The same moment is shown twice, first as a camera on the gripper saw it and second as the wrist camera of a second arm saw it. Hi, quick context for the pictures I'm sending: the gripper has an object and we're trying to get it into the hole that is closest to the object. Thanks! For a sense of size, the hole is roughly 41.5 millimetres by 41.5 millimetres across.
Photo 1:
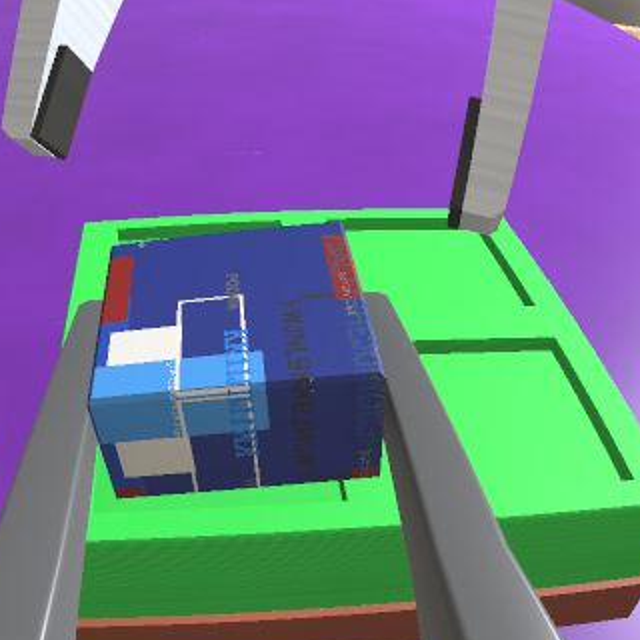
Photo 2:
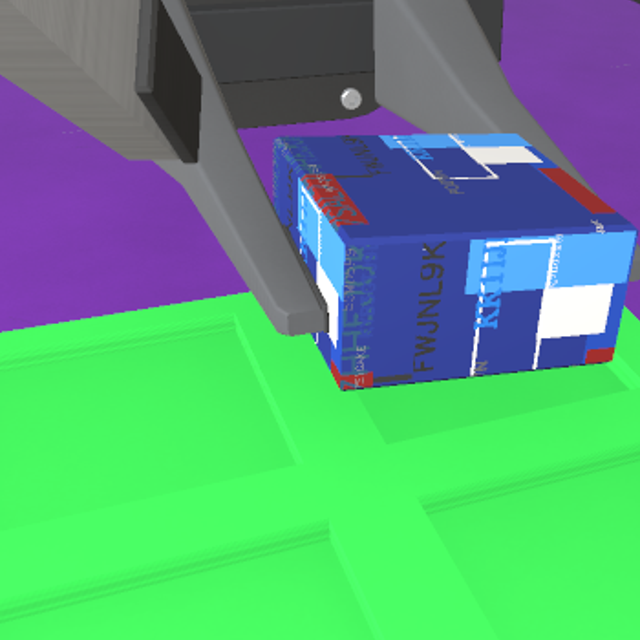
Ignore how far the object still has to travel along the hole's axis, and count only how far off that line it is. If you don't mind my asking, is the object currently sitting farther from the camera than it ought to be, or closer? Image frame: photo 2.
closer
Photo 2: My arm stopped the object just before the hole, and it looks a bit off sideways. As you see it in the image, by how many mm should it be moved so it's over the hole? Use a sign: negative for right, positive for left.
-5.4 mm
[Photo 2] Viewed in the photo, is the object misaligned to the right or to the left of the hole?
Left
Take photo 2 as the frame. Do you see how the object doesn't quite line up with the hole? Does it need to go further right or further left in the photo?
It needs to go further right.
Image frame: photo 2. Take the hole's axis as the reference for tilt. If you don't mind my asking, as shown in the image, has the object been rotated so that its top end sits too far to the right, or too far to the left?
Its top end sits 4° too far to the right.
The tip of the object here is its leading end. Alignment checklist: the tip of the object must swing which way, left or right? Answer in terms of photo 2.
right
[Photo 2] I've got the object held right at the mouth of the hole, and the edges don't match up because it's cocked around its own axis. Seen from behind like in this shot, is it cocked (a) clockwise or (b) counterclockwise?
a
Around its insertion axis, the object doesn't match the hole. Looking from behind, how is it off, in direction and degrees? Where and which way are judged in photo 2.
Clockwise by 2°
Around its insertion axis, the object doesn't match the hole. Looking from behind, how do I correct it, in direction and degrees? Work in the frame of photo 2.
Counter-clockwise by 2°
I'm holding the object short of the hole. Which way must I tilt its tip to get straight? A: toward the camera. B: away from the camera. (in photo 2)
B
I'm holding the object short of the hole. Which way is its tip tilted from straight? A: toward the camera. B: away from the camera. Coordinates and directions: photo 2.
A
